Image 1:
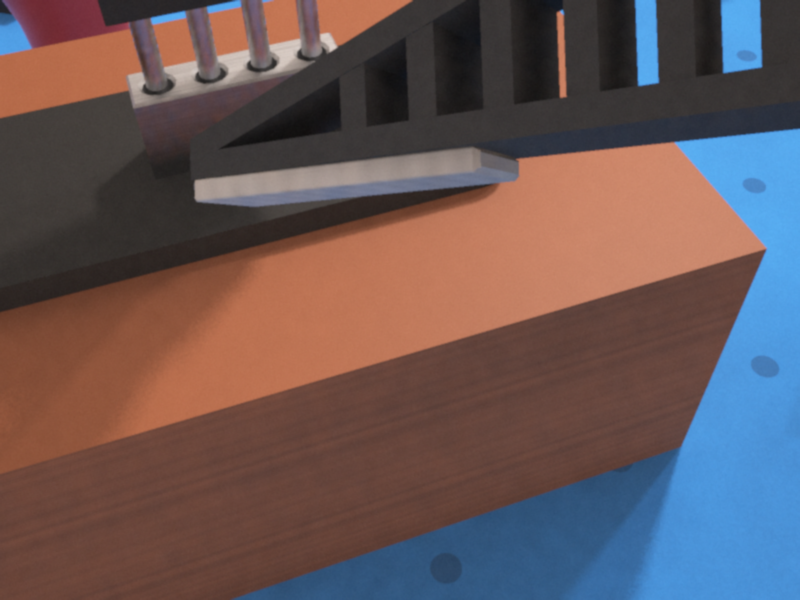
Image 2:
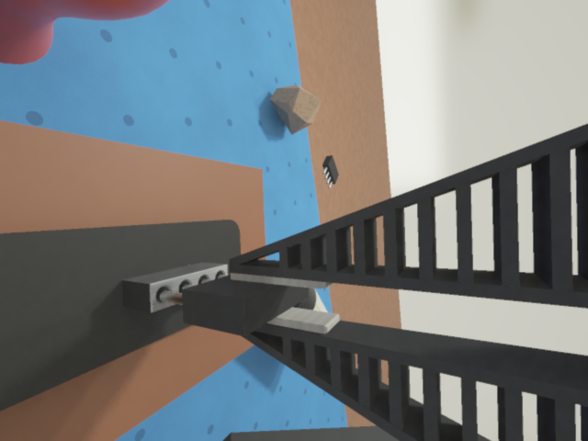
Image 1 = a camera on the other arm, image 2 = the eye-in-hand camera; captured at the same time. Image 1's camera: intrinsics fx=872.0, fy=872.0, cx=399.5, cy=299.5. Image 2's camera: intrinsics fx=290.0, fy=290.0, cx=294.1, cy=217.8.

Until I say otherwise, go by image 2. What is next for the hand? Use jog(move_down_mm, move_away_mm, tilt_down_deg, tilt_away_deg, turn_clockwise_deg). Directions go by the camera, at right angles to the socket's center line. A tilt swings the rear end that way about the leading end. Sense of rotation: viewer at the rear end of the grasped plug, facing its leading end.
jog(-0.4, -0.1, 0, 0, 0)
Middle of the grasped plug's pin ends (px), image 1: (235, 67)
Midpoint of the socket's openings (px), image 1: (235, 66)
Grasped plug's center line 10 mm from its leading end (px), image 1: (224, 8)
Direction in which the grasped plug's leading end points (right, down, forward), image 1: [0.02, 0.65, 0.76]
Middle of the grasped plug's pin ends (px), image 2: (195, 286)
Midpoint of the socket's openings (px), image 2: (195, 285)
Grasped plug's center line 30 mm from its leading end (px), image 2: (269, 296)
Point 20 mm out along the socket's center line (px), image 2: (241, 291)
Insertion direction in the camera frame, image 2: [-0.87, 0.02, 0.49]
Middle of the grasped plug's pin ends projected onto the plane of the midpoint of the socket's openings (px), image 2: (195, 286)
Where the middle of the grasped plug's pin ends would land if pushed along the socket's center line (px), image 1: (236, 68)
